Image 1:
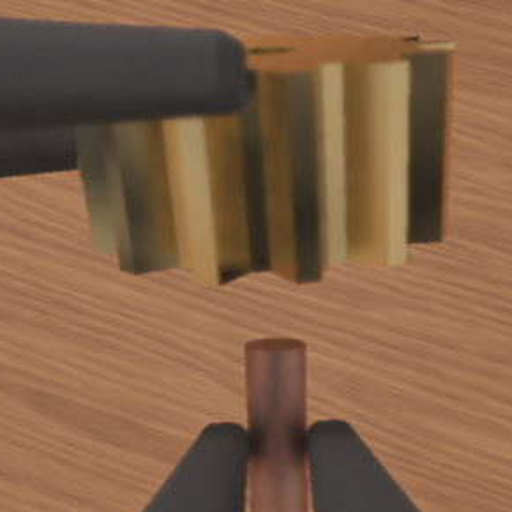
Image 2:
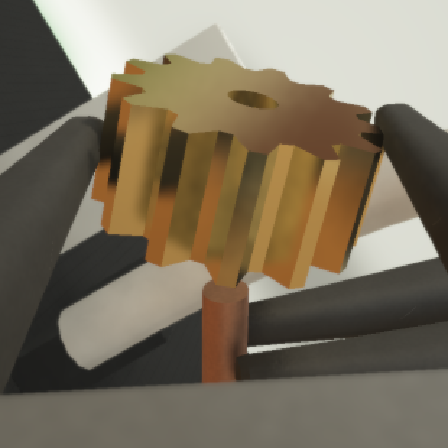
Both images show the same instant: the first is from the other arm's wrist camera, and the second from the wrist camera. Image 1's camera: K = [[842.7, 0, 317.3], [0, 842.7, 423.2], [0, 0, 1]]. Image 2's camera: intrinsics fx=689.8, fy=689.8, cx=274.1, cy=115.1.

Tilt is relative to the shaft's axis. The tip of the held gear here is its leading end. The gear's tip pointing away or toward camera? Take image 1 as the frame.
away

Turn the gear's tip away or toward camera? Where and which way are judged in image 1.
toward

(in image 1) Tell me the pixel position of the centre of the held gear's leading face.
(272, 226)

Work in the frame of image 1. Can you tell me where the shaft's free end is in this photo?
(275, 344)

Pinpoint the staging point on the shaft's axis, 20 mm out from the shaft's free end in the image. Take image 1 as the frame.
(271, 195)

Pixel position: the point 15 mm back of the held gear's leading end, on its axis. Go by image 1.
(264, 107)

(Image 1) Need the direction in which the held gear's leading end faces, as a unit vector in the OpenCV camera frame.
[0.04, 0.87, 0.48]

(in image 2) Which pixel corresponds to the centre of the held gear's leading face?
(226, 212)

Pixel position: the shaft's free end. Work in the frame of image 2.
(225, 289)

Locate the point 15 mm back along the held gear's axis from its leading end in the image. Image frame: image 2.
(245, 134)

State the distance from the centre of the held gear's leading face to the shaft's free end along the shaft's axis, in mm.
16.0 mm

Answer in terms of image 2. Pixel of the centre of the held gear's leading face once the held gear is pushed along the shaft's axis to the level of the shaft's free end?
(225, 290)

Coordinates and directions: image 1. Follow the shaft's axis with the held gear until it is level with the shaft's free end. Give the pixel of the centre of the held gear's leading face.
(275, 344)

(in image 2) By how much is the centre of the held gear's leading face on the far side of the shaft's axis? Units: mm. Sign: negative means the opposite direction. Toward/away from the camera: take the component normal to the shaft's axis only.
0.0
